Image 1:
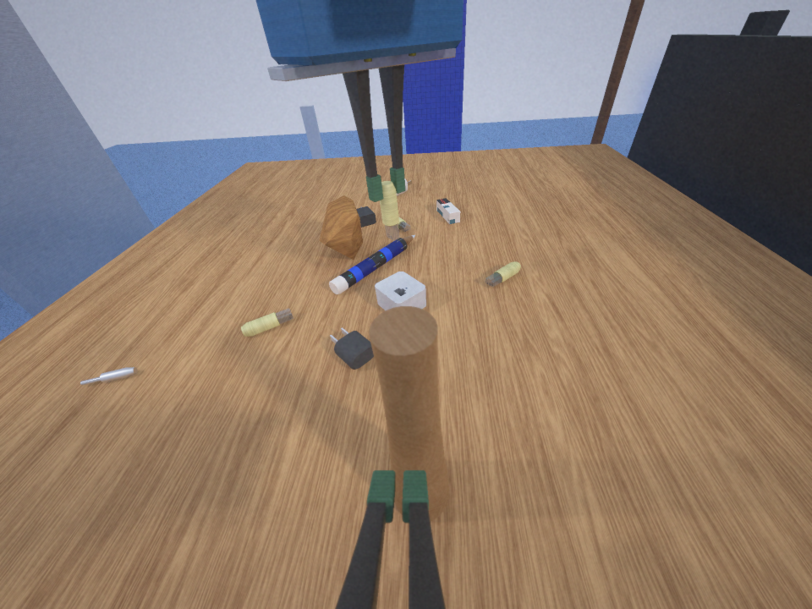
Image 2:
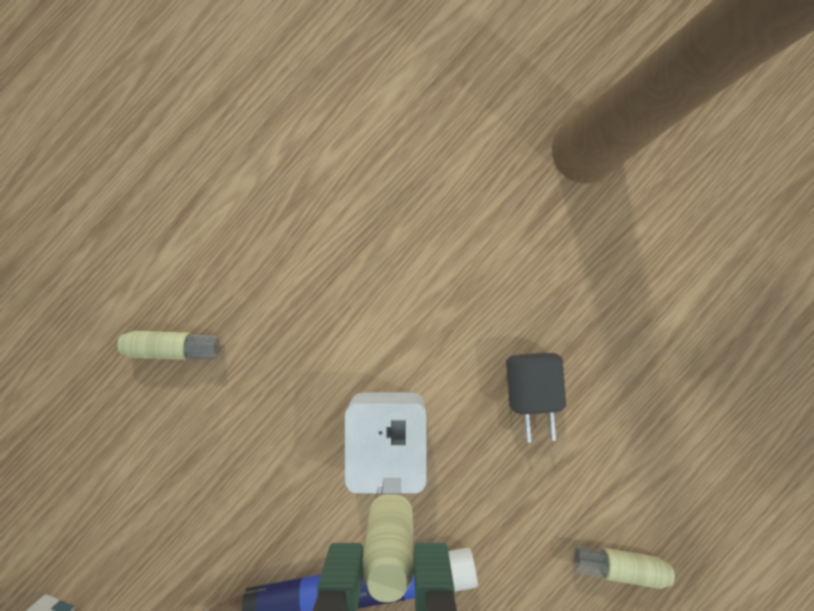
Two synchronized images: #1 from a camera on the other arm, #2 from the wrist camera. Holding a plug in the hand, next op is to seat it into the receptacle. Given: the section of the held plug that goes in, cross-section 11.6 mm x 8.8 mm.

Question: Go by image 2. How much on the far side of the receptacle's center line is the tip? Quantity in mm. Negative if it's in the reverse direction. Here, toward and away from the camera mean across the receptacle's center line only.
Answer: 3.6
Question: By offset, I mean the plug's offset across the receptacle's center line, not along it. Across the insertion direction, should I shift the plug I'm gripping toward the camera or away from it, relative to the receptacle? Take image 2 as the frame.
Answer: I should shift it toward the camera.
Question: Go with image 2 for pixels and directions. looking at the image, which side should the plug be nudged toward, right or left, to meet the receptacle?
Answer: right
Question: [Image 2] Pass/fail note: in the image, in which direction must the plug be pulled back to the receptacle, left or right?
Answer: Right
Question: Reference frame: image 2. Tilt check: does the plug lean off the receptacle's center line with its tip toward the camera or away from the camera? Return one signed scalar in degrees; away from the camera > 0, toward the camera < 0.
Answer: -2
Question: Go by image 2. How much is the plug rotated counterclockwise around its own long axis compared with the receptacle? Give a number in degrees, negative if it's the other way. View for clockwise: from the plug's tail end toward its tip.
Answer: 0
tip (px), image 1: [393, 237]
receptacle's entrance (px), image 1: [399, 292]
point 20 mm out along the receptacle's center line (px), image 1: [398, 276]
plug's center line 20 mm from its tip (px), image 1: [390, 217]
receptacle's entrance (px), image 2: [398, 432]
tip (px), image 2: [392, 493]
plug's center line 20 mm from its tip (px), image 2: [390, 522]
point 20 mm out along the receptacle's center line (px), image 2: [397, 446]
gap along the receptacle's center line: 60.9 mm
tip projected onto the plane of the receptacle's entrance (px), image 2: [395, 439]
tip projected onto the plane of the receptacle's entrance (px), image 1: [398, 289]
